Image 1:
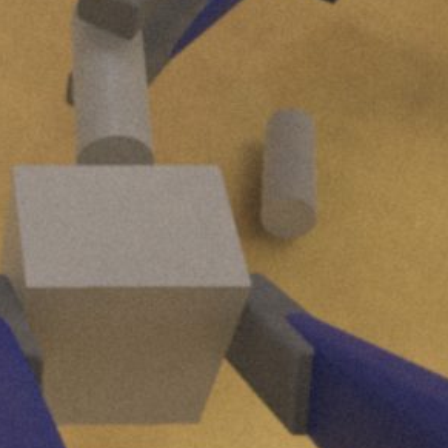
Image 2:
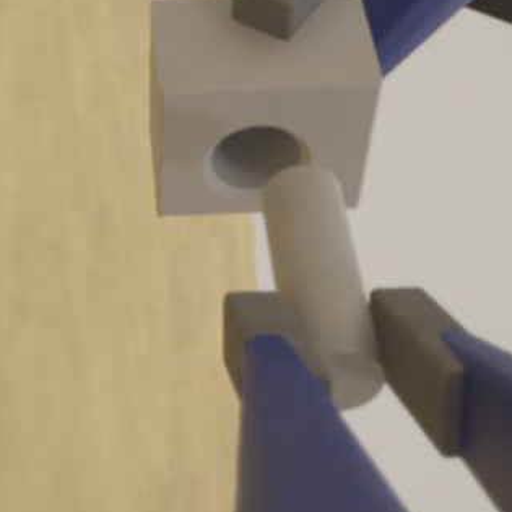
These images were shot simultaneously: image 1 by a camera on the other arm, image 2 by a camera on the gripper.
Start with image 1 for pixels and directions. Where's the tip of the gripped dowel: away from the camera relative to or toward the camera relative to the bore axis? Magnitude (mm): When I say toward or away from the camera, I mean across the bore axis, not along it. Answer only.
Toward, 3 mm
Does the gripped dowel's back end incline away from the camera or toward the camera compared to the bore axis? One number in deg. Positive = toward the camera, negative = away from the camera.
-2
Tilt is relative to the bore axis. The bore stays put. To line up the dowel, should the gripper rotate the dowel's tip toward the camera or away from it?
Rotate the tip 2° away from the camera.
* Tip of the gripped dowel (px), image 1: (115, 163)
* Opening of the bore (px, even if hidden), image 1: (83, 244)
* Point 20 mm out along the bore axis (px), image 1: (67, 148)
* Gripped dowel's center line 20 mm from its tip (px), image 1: (109, 76)
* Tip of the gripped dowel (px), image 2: (300, 195)
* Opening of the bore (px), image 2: (257, 164)
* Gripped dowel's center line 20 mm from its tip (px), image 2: (320, 293)
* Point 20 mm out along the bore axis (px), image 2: (273, 261)
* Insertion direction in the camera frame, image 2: [-0.04, -0.74, 0.67]
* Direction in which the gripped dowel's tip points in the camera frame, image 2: [-0.02, -0.67, 0.74]
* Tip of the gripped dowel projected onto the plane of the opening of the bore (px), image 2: (289, 136)
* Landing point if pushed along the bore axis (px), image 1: (126, 224)
